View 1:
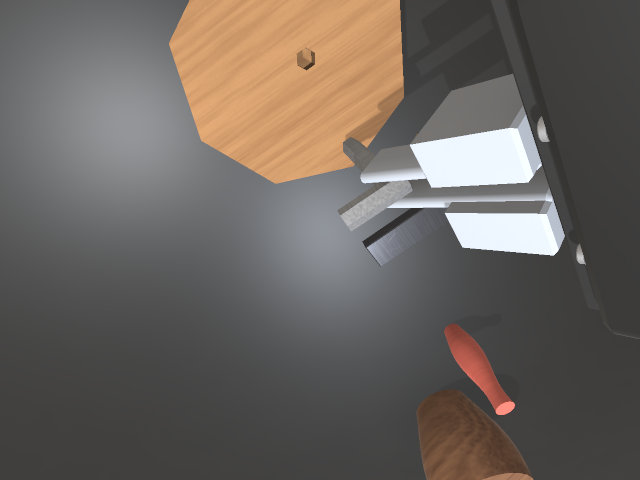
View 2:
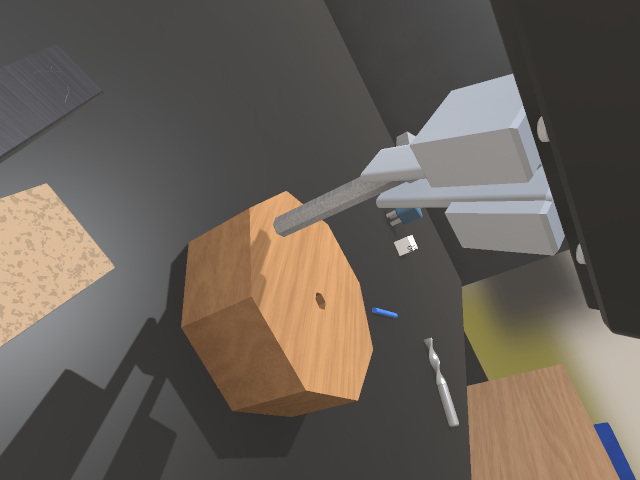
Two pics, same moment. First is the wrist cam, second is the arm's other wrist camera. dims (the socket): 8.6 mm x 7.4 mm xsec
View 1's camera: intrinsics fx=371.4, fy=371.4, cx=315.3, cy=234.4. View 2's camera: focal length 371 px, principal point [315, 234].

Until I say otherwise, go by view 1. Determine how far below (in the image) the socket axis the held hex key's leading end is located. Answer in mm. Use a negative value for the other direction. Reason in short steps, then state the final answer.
Tip at [350, 145], socket at [306, 59]
Gap along the axis ≈ 6.2 mm
Pushed straight in, it lands at [347, 142]
Its miss has a component of 84.2 px toward the bottom of the picture
Scale that way ≈ 2.41 px/mm
Offset = 84.2 / 2.41 = 34.9 mm
Final answer: 34.9
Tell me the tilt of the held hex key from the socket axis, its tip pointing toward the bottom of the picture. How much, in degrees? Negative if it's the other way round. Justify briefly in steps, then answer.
Tip at [350, 145]
50 mm back along its center line: [389, 182]
If it were straight, that would be at [387, 187]
The difference has a component of 4.9 px toward the top of the picture
At about 2.85 px/mm, that's 4.9 / 2.85 = 1.7 mm
Its tail end leans asin(1.7 / 50) = 2° that way, so its tip points toward the bottom of the picture
Final answer: 2
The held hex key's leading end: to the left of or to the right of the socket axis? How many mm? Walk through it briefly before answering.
Tip at [350, 145], socket at [306, 59]
Gap along the axis ≈ 6.2 mm
Pushed straight in, it lands at [347, 142]
Its miss has a component of 42.4 px right
Scale that way ≈ 2.26 px/mm
Offset = 42.4 / 2.26 = 18.8 mm
Final answer: 18.8 mm right
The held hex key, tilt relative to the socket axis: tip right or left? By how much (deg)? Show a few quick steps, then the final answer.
Tip at [350, 145]
50 mm back along its center line: [389, 182]
If it were straight, that would be at [387, 187]
The difference has a component of 1.3 px right
At about 2.91 px/mm, that's 1.3 / 2.91 = 0.4 mm
Its tail end leans asin(0.4 / 50) = 0° that way
Final answer: 0°
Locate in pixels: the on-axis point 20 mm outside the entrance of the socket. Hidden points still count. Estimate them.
[313, 63]
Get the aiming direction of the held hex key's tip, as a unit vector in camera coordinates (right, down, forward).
[-0.17, -0.45, 0.88]
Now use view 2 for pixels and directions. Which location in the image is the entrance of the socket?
[320, 300]
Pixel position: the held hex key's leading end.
[278, 227]
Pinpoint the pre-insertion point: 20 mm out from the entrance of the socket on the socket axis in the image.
[360, 285]
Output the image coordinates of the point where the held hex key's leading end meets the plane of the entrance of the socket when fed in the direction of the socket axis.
[266, 234]
